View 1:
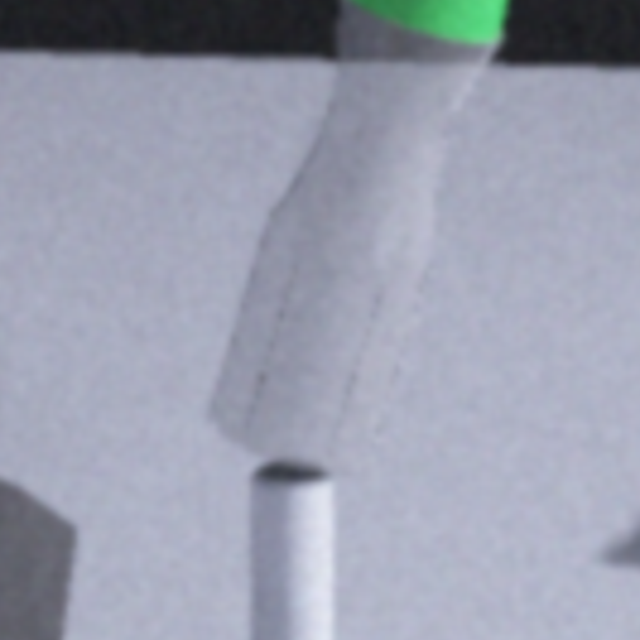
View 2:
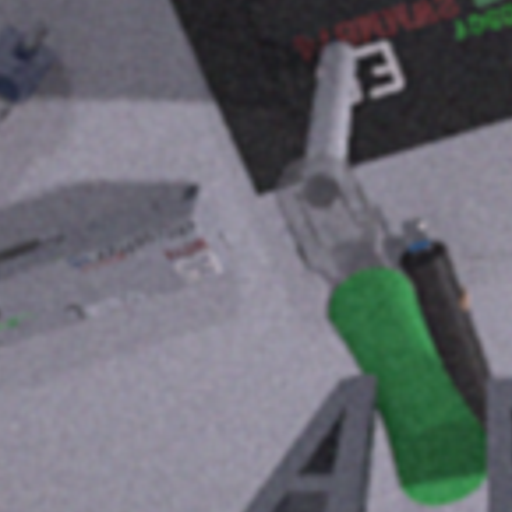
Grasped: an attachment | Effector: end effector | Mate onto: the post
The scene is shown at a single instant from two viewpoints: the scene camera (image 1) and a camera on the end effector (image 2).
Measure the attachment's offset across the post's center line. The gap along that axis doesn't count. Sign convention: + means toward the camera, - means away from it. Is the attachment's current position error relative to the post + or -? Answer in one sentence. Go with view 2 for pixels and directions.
The error is +.

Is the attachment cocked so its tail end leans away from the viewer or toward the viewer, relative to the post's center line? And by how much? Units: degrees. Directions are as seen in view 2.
toward, 4°

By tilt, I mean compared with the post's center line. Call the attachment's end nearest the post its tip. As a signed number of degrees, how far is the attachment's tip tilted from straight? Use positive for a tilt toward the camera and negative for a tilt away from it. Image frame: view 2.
-4°

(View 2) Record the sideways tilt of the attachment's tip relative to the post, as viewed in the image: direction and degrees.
Left, 16°

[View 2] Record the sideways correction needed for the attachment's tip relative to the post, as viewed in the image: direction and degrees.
Right, 16°
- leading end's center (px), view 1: (288, 440)
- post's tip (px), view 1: (291, 471)
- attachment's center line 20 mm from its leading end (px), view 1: (372, 169)
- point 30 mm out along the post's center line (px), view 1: (292, 42)
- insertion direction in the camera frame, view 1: [0.02, 0.97, 0.22]
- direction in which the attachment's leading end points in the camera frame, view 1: [-0.25, 0.93, 0.25]
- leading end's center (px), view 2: (316, 189)
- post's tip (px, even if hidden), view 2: (320, 193)
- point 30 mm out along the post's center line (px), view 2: (304, 315)
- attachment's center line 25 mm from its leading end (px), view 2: (359, 279)
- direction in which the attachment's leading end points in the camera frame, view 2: [-0.31, -0.36, 0.88]
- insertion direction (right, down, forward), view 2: [-0.03, -0.41, 0.91]
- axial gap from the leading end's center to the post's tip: 2 mm
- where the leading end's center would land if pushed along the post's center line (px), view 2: (317, 183)
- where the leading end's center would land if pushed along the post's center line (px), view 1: (288, 463)
